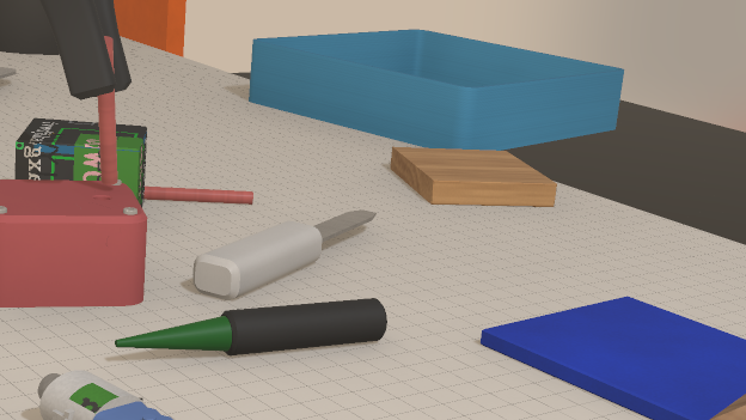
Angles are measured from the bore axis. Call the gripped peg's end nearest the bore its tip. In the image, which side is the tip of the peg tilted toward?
Right
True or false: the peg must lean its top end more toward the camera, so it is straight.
False
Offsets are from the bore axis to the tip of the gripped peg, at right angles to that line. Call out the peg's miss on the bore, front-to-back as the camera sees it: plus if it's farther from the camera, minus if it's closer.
+9.2 mm
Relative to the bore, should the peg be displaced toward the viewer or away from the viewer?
Toward the viewer
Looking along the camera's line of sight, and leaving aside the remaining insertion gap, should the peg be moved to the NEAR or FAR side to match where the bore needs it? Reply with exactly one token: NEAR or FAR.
NEAR
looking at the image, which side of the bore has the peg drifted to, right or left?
right
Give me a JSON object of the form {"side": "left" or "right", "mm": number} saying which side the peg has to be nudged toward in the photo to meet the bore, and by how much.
{"side": "left", "mm": 2.1}
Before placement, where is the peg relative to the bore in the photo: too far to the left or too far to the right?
It's too far to the right.
